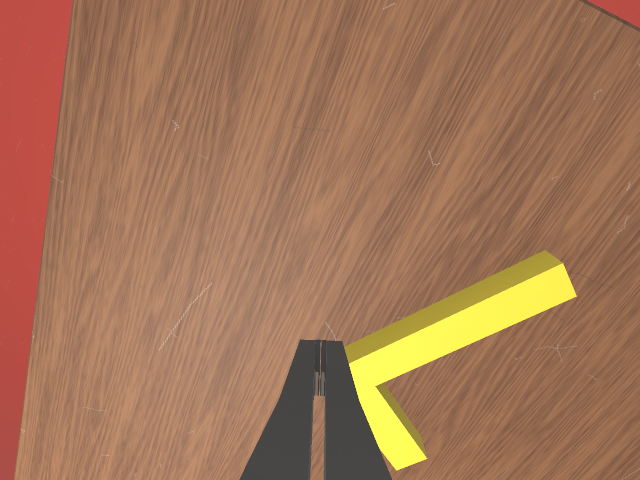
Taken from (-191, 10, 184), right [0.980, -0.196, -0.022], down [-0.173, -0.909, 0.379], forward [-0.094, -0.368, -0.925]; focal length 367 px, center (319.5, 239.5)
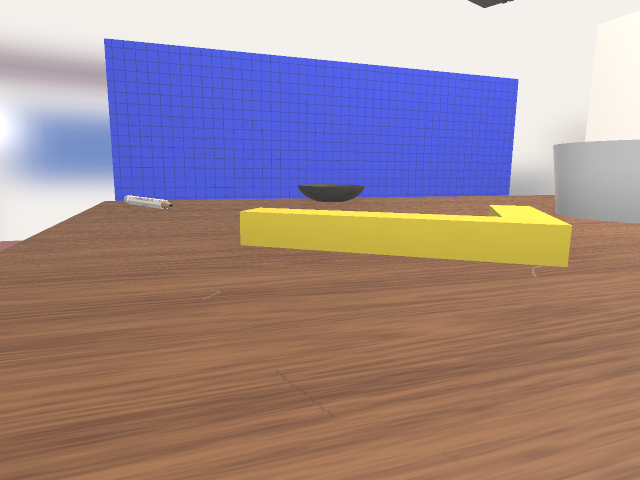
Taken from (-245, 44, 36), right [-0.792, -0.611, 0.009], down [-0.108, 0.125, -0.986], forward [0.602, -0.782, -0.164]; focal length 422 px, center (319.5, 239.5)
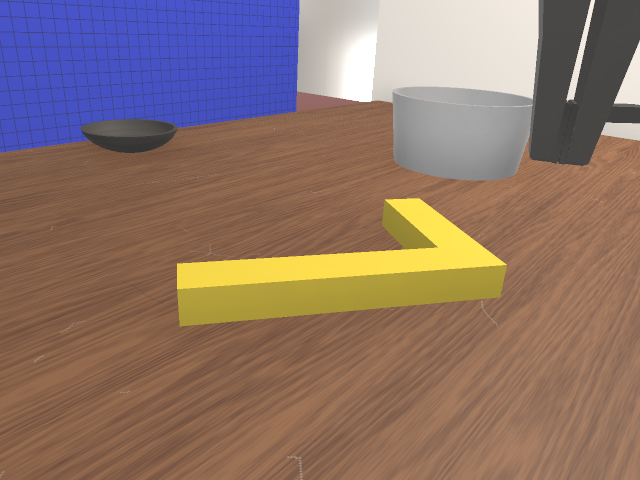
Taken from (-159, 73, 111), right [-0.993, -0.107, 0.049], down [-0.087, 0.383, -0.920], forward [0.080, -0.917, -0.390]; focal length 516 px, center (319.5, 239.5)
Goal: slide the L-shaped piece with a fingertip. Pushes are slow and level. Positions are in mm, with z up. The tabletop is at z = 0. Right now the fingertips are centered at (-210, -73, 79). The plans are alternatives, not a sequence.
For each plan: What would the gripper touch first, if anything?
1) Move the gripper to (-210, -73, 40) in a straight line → Nothing
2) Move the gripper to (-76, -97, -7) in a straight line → The L-shaped piece
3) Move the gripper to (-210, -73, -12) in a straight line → The table
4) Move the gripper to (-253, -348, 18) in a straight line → The pan
